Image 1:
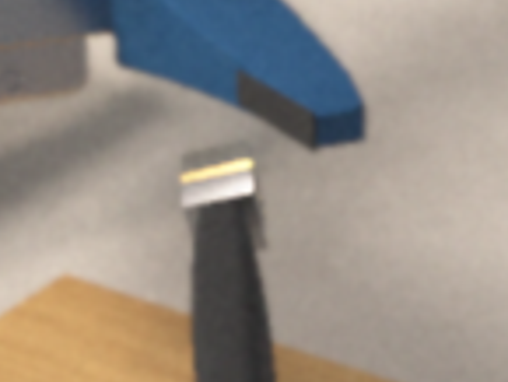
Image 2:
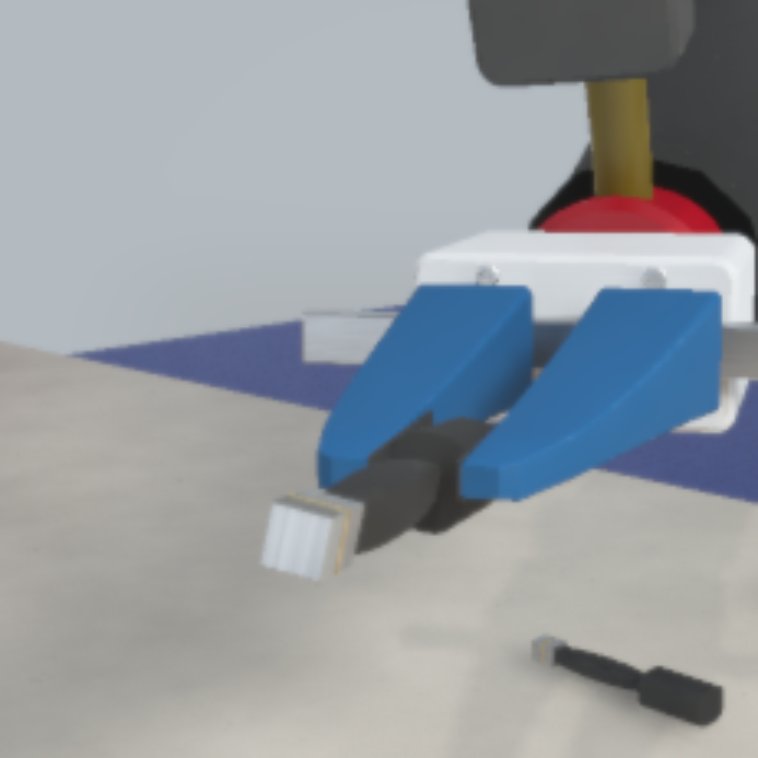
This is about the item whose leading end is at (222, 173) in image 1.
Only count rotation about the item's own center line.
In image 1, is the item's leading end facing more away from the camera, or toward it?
away
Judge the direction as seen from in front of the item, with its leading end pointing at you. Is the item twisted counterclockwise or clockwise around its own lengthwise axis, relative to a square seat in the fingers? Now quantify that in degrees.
clockwise, 10.8°
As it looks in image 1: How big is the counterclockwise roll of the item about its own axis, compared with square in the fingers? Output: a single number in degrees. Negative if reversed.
10.8
